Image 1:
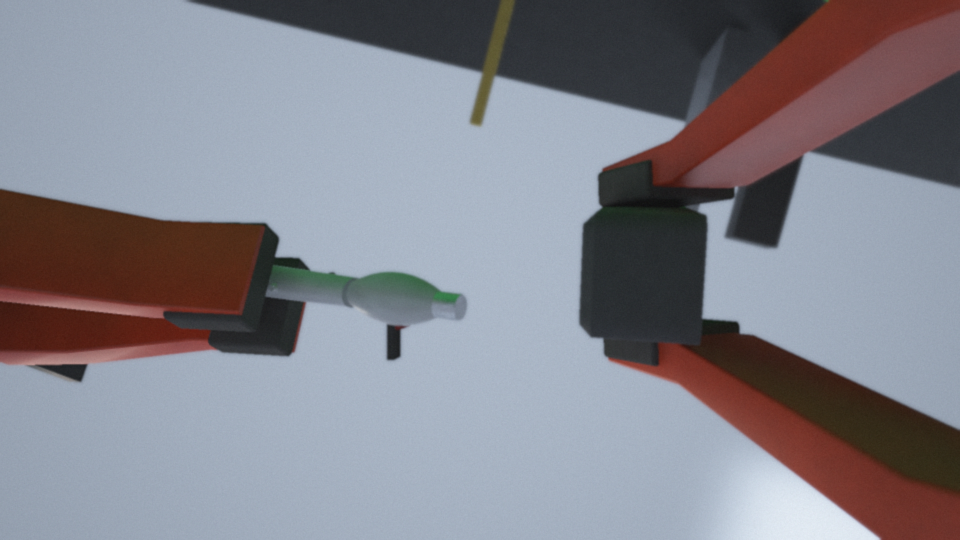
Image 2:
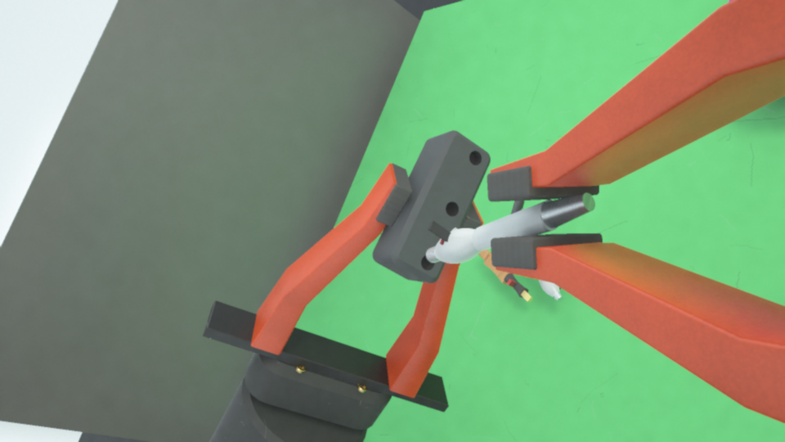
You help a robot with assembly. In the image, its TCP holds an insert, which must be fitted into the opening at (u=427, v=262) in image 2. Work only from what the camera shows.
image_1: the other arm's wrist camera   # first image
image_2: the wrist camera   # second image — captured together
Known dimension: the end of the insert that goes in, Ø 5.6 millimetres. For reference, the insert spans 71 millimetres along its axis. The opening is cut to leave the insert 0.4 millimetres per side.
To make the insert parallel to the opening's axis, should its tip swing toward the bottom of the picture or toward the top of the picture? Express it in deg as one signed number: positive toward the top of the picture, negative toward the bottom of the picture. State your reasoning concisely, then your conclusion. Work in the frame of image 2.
Tip at [432, 255]
50 mm back along its center line: [530, 221]
If it were straight, that would be at [515, 259]
The difference has a component of 39.8 px toward the top of the picture
At about 3.44 px/mm, that's 39.8 / 3.44 = 11.6 mm
Its back end leans asin(11.6 / 50) = 13° that way, so its tip points toward the bottom of the picture
Answer: 13
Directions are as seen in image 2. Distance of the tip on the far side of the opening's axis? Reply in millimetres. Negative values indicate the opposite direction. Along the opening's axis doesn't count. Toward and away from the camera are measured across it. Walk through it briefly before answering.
Image 2: tip at [432, 255], opening at [427, 262]
Image 1: tip at [461, 307], opening at [582, 255]
Let g be the gap along the axis, d the offset away from image 2's camera, and s the offset downward in image 2
s ≈ -2.9 mm
In image 2 it looks 1.3 mm out along the axis: 0.47 g + 0.88 d + 0.01 s = 1.3
In image 1 it looks 24.1 mm out along the axis: 1.0 g - 0.02 d + 0.06 s = 24.1
Solving: g = 24.0 mm, d = -11.3 mm
Answer: -11.3
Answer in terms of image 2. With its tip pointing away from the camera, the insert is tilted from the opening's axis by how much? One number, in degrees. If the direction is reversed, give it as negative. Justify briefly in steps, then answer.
Tip at [432, 255]
50 mm back along its center line: [530, 221]
If it were straight, that would be at [515, 259]
The difference has a component of 17.4 px further from the camera
At about 2.8 px/mm, that's 17.4 / 2.8 = 6.2 mm
Its back end leans asin(6.2 / 50) = 7° that way, so its tip points nearer to the camera
Answer: -7
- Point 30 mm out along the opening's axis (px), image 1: [436, 249]
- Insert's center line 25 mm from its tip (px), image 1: [362, 293]
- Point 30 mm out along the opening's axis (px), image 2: [466, 265]
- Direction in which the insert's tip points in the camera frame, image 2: [-0.53, 0.25, 0.81]
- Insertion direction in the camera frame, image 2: [-0.42, 0.04, 0.91]
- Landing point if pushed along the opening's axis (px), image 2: [403, 254]
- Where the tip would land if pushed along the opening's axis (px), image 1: [579, 314]
